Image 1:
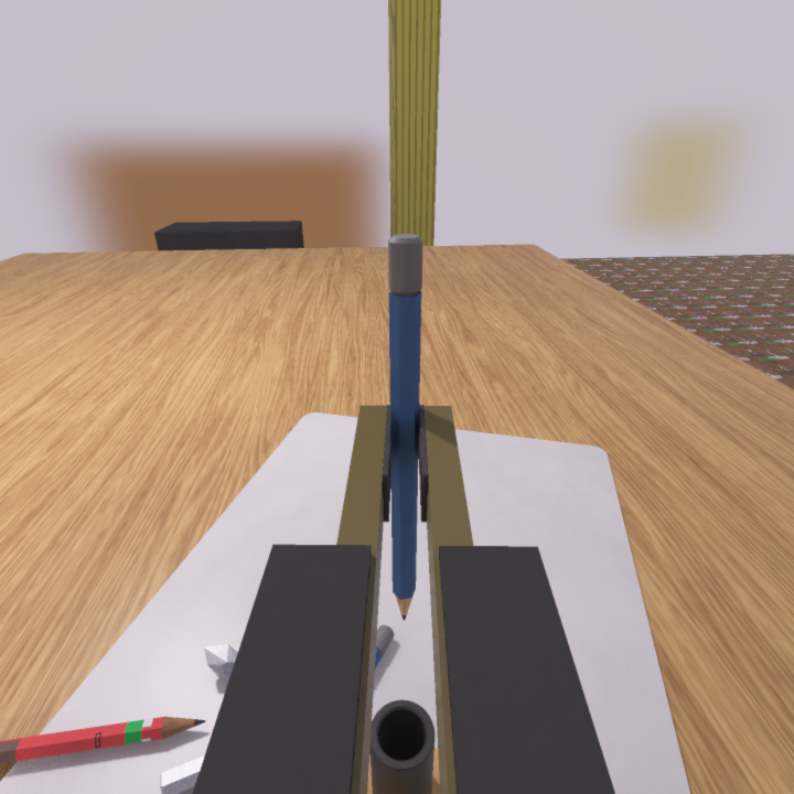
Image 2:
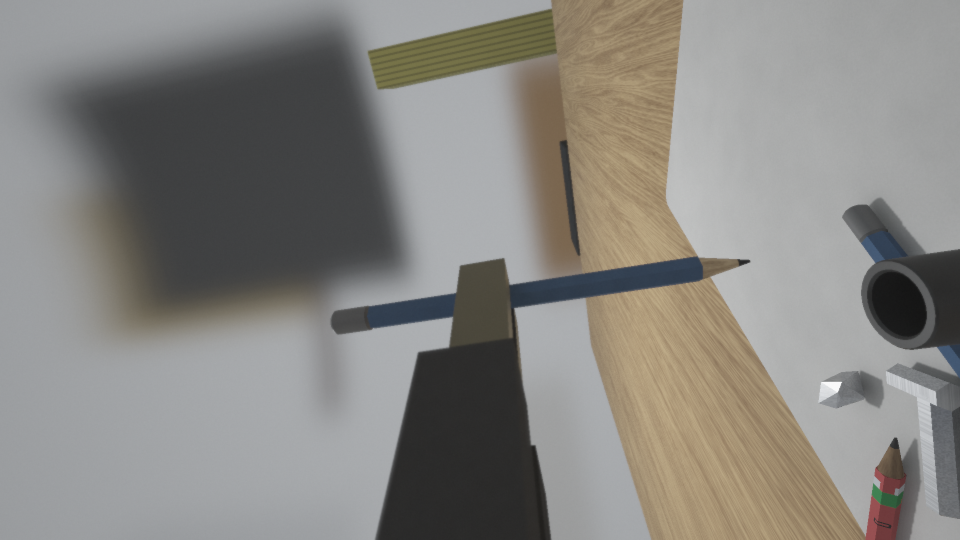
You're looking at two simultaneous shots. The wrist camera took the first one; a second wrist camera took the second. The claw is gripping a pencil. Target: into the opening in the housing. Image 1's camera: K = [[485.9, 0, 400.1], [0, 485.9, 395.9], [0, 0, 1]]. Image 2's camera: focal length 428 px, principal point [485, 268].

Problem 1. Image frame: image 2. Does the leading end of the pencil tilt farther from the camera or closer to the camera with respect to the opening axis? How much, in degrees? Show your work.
If it were straight, the pencil would be seen about 66° from end-on
It's seen about 66° from end-on
Its rear end leans 66 - 66 = 0°
So: 0°

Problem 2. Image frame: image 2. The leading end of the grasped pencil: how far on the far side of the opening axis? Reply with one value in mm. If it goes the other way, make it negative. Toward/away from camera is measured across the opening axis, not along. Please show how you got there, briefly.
Image 2: leading end at [749, 261], opening at [894, 304]
Image 1: leading end at [404, 619], opening at [402, 732]
Let g be the gap along the axis, d the offset away from image 2's camera, and s the offset downward in image 2
s ≈ -16.4 mm
In image 2 it looks 27.5 mm out along the axis: 0.82 g + 0.58 d + 0.04 s = 27.5
In image 1 it looks 0.7 mm across the axis (right is positive): -0.58 d - 0.81 s = 0.7
Solving: g = 19.0 mm, d = 21.7 mm
So: 21.7

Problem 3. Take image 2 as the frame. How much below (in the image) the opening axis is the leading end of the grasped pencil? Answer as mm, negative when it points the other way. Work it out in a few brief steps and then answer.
Leading end at [749, 261], opening at [894, 304]
Gap along the axis ≈ 19.2 mm
Pushed straight in, it lands at [819, 250]
Its miss has a component of 63.3 px up in the image
Scale that way ≈ 3.86 px/mm
Offset = 63.3 / 3.86 = 16.4 mm
So: -16.4
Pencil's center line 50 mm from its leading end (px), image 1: [404, 509]
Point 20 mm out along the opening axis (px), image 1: [402, 695]
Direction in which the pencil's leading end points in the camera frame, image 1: [0.00, 0.89, 0.46]
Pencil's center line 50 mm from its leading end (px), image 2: [579, 286]
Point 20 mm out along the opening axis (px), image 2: [803, 316]
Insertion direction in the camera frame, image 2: [0.98, -0.16, -0.12]
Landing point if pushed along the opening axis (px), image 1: [403, 654]
